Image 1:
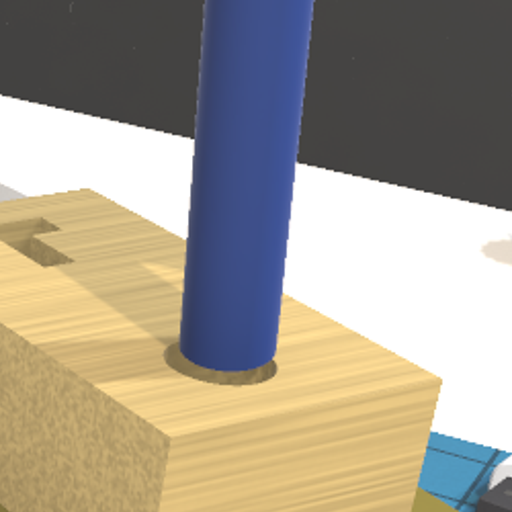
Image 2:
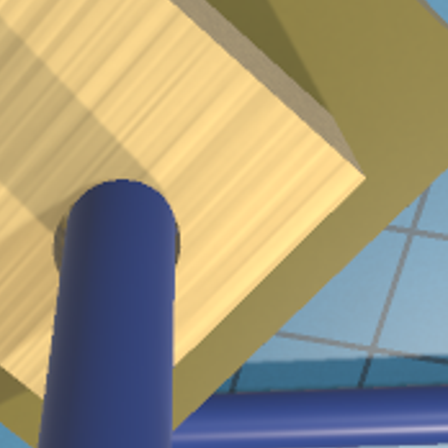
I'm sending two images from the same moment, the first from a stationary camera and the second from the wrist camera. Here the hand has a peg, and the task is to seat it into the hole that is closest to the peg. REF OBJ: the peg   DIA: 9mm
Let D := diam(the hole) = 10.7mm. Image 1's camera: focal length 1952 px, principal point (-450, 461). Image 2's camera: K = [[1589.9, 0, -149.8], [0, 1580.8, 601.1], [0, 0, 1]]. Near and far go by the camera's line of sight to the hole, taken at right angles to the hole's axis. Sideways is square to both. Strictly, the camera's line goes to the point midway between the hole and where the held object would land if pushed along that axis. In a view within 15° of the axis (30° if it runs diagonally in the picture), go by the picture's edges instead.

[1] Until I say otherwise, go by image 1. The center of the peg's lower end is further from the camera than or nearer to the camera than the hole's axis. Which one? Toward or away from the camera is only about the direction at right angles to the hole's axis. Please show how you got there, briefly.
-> Image 1: tip at (227, 346), hole at (219, 361)
Image 2: tip at (120, 229), hole at (116, 247)
Let g be the gap along the axis, d the offset away from image 1's camera, and s the offset to the right in image 1
s ≈ 0.4 mm
In image 1 it looks 1.5 mm out along the axis: 0.91 g + 0.41 d = 1.5
In image 2 it looks -1.4 mm out along the axis: 0.33 g - 0.94 d + 0.01 s = -1.4
Solving: g = 0.8 mm, d = 1.8 mm
So: further

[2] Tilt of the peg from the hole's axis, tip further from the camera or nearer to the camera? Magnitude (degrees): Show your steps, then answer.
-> If it were straight, the peg would be seen about 66° from end-on
It's seen about 58° from end-on
Its rear end leans 66 - 58 = 8° nearer to the camera, so its tip points further from the camera
So: further, 8°

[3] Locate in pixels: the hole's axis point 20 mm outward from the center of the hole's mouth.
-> (255, 165)

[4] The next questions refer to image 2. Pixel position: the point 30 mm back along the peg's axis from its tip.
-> (105, 429)

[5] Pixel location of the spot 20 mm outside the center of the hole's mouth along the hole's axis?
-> (124, 336)

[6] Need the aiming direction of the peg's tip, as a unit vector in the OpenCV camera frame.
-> [0.16, -0.64, 0.75]

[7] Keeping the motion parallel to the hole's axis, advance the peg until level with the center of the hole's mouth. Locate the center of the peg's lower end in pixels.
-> (120, 226)

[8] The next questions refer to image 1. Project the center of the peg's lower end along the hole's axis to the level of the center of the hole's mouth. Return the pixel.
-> (225, 354)

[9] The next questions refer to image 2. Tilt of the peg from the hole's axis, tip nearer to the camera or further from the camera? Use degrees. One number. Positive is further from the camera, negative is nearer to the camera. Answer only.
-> -8
